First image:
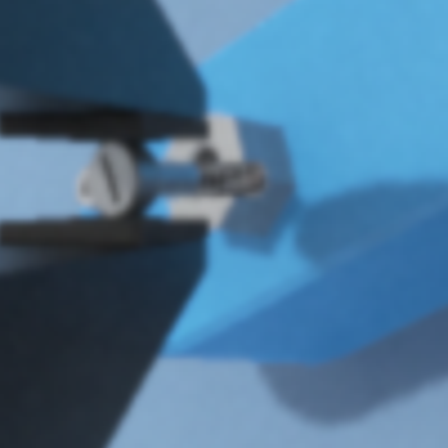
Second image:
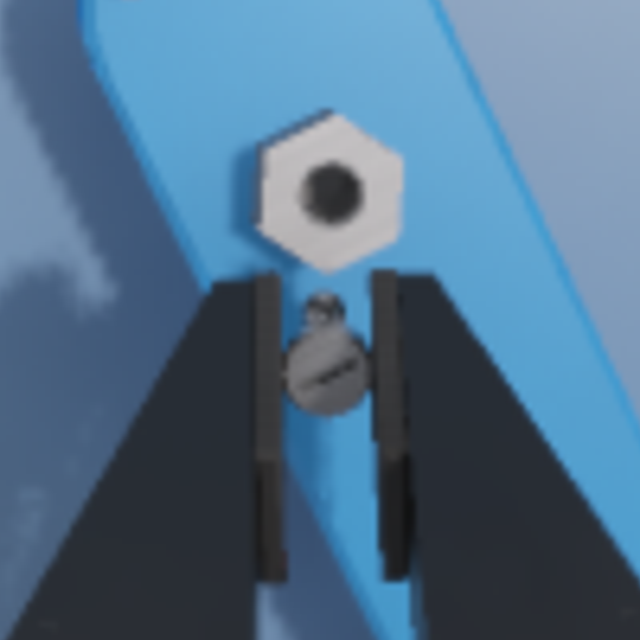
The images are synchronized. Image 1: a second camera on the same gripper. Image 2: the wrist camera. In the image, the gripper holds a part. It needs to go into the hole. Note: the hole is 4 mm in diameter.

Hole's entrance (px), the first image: (202, 169)
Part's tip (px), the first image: (254, 179)
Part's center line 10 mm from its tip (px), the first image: (169, 179)
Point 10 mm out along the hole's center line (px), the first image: (112, 154)
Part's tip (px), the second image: (324, 310)
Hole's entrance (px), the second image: (332, 195)
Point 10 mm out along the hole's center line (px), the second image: (352, 213)
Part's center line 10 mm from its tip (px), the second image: (326, 348)
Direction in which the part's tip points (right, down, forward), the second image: [0.02, -0.16, 0.99]
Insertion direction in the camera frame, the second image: [-0.10, -0.09, 0.99]
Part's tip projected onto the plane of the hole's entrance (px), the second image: (321, 307)
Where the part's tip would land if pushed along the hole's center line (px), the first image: (265, 181)
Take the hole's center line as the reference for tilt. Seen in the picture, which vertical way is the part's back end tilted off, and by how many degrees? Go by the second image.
Down, 4°
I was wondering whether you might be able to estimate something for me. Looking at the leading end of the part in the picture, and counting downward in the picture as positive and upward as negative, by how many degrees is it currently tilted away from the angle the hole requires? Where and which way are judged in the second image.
-4°
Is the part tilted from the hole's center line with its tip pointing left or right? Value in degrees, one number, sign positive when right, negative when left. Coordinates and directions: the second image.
7
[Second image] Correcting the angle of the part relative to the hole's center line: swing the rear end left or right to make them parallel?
Right
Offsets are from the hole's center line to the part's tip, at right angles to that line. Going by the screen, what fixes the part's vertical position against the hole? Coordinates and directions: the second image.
Bring it higher
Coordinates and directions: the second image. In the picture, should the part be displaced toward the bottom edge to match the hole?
No
